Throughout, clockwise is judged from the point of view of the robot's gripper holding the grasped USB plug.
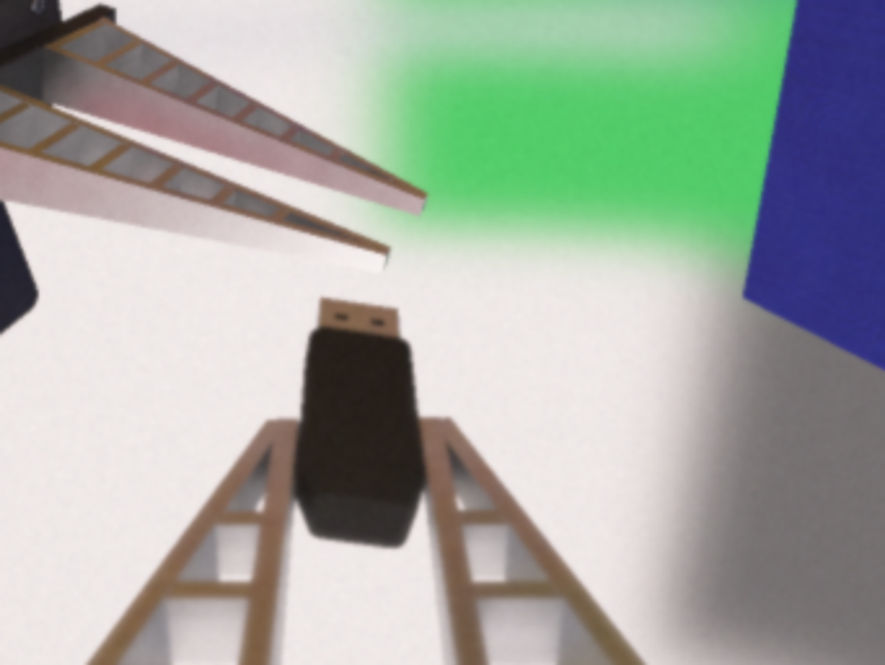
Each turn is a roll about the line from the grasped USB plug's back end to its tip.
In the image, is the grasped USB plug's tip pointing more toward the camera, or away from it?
Away
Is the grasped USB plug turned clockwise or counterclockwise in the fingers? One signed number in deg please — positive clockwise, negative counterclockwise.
10.7
